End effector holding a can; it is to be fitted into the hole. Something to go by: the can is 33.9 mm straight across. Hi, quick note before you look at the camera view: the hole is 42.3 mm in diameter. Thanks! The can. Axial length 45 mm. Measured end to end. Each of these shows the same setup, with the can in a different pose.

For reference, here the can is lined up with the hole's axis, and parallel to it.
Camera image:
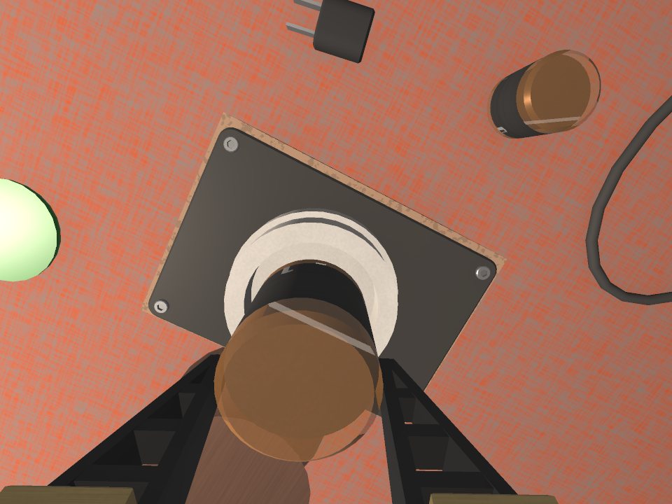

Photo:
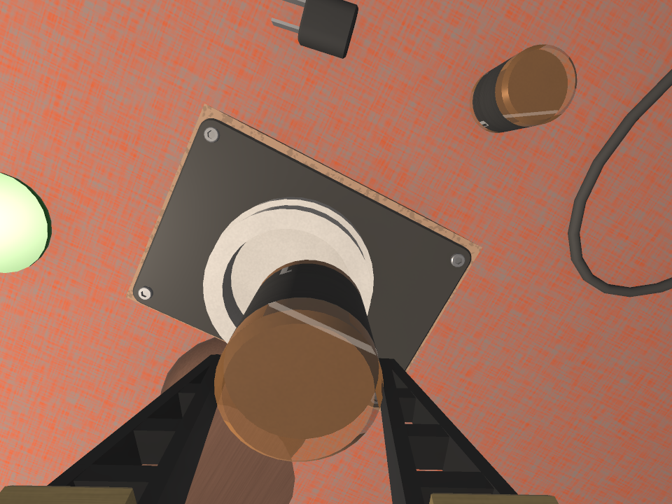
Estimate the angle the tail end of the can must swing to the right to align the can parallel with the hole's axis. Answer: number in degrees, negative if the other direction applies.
-1
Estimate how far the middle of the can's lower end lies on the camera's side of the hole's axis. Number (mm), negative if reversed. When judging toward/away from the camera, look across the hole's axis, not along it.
-2
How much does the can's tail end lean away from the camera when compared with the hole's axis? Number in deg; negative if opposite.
-1
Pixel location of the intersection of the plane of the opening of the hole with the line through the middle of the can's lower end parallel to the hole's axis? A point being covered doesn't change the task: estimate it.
[310, 303]

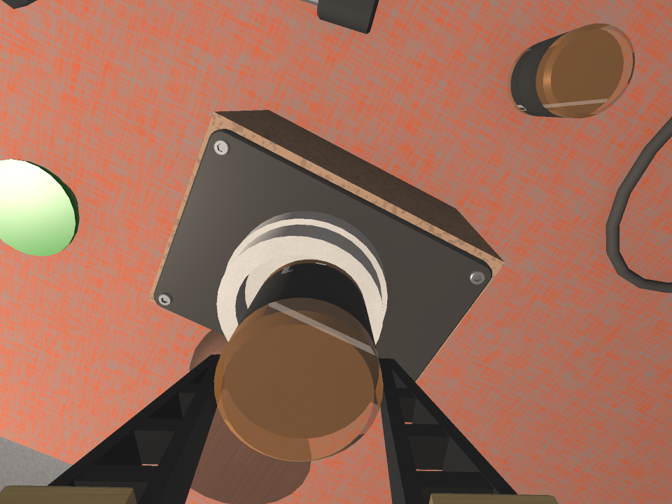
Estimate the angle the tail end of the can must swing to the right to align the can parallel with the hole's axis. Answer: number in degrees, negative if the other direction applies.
-2
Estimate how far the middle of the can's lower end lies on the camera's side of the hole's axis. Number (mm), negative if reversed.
6
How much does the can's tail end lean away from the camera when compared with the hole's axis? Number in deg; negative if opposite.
-9
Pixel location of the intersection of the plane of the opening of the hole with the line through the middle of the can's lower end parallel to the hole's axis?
[312, 303]

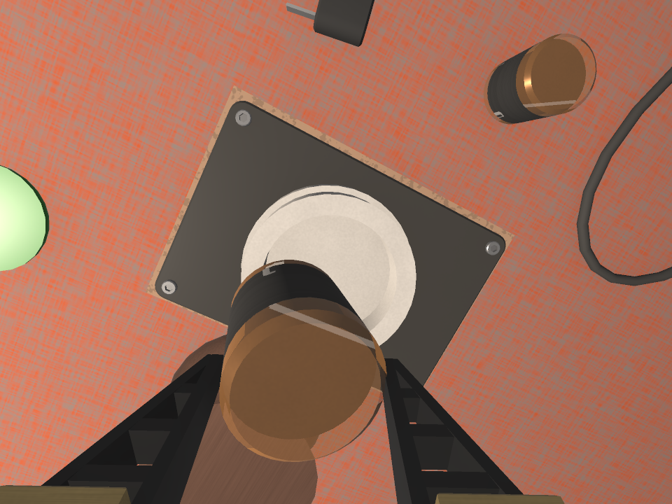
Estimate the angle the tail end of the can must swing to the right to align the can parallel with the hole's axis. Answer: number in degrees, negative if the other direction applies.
-9
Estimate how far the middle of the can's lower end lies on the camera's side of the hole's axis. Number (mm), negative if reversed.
-9
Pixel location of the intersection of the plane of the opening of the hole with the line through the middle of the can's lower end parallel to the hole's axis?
[287, 308]

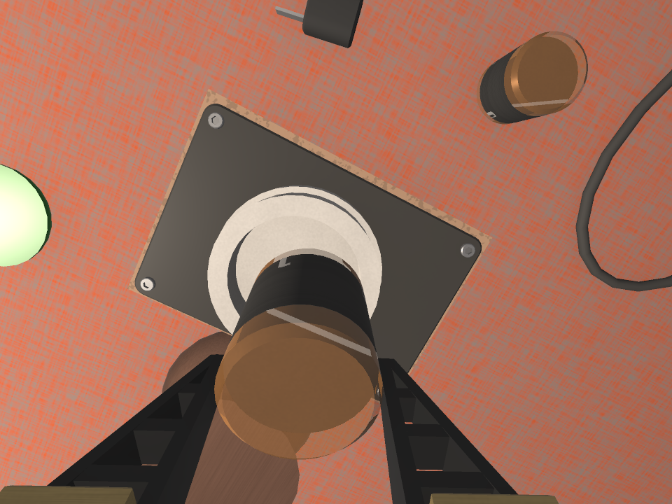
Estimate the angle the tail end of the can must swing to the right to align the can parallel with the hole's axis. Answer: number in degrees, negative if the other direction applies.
-3
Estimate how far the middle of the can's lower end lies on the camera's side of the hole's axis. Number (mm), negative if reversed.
-2
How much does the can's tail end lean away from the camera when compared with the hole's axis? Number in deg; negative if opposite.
7
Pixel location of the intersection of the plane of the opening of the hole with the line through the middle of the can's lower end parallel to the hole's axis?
[309, 293]

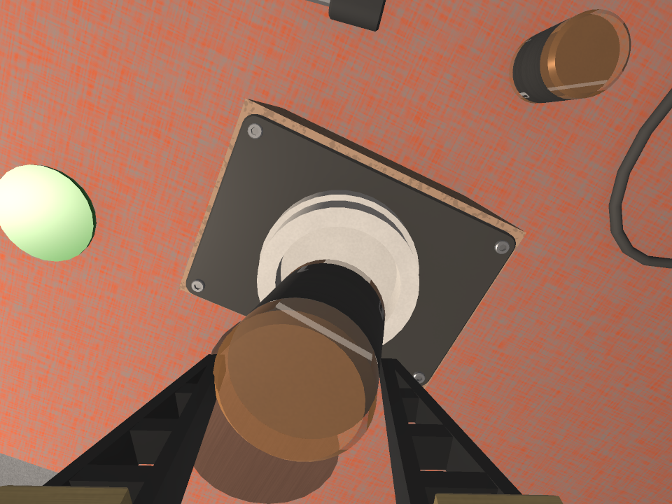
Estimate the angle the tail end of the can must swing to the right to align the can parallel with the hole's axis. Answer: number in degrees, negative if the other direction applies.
8
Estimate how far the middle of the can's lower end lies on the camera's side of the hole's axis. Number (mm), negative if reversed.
-3
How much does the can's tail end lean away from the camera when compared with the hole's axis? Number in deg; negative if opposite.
-5
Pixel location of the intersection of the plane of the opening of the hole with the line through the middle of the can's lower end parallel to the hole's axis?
[331, 294]

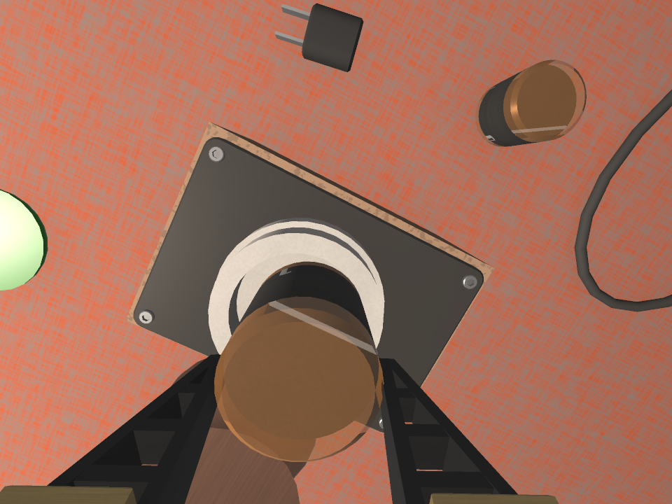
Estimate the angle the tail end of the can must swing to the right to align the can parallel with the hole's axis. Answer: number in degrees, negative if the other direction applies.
0
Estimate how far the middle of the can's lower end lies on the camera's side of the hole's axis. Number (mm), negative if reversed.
3
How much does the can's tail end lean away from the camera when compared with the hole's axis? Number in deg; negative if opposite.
-1
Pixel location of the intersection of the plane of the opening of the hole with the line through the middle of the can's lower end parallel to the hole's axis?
[308, 312]

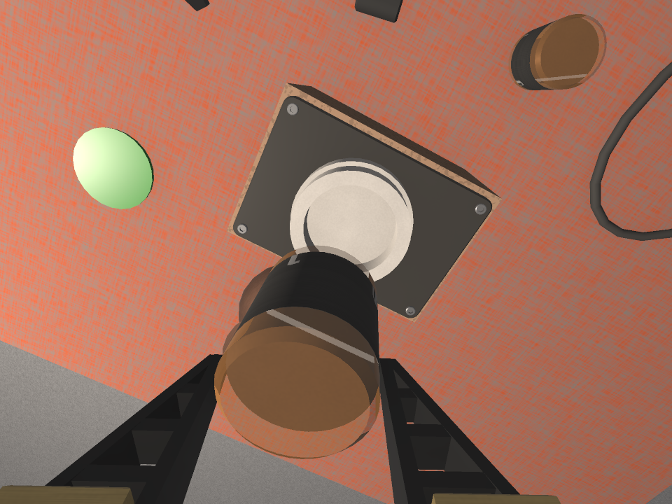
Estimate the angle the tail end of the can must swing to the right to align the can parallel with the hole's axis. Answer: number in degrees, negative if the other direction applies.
0
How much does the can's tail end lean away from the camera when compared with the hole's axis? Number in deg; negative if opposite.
0
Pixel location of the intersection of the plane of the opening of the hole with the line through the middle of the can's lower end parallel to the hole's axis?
[337, 230]
